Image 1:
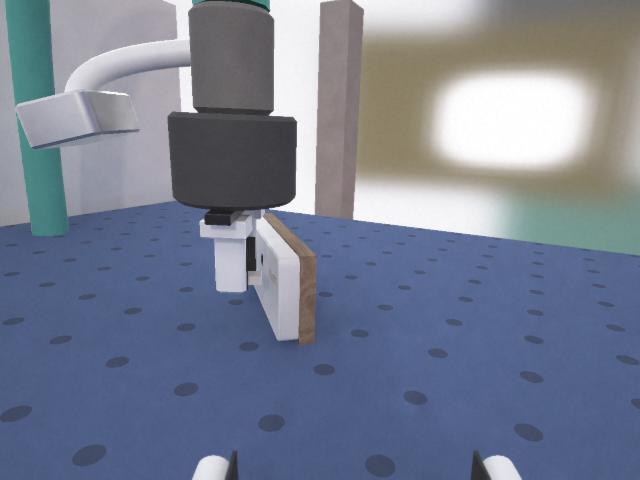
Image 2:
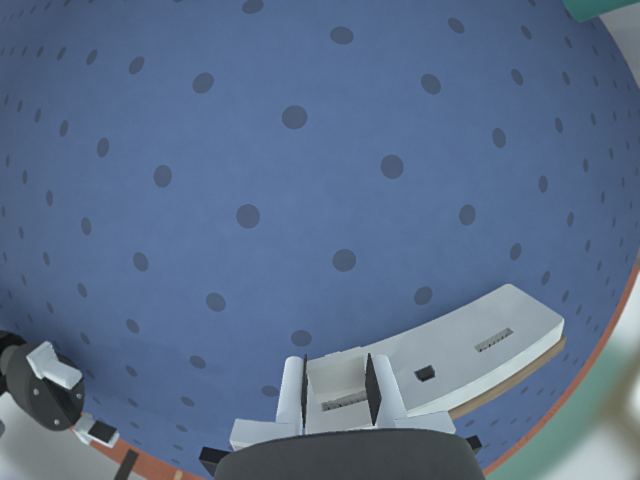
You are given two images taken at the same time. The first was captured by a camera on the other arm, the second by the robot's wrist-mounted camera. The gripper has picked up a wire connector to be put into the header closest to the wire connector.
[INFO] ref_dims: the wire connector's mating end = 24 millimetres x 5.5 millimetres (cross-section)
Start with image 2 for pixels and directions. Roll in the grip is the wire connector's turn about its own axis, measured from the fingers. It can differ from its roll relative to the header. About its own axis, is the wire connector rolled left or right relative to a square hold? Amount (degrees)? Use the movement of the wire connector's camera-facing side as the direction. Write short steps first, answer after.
Across its leading end, its midline runs from (316, 400) to (364, 385)
Square in the fingers, that would run from (315, 396) to (366, 389)
So it's rolled about 12° right
=> Right, 12°

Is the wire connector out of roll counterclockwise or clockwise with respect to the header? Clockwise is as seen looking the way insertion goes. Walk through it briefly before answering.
Across its leading end, its midline runs from (316, 400) to (364, 385)
Matched to the header, that would run from (315, 397) to (365, 388)
So it's rolled about 9° counterclockwise
=> Counterclockwise
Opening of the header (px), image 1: (272, 276)
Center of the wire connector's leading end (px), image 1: (261, 277)
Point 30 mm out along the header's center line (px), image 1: (226, 279)
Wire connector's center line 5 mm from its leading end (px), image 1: (253, 277)
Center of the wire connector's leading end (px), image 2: (340, 393)
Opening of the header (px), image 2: (344, 401)
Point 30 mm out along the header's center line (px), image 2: (326, 362)
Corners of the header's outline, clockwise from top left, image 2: (321, 403), (367, 390), (369, 399), (321, 411)
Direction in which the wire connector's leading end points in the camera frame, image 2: [0.17, 0.95, 0.24]
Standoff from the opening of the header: 7.2 mm
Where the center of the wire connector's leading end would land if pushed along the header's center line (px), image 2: (344, 401)
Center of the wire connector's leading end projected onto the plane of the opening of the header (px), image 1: (272, 276)

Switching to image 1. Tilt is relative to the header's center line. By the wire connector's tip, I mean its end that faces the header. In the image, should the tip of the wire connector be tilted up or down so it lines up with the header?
up
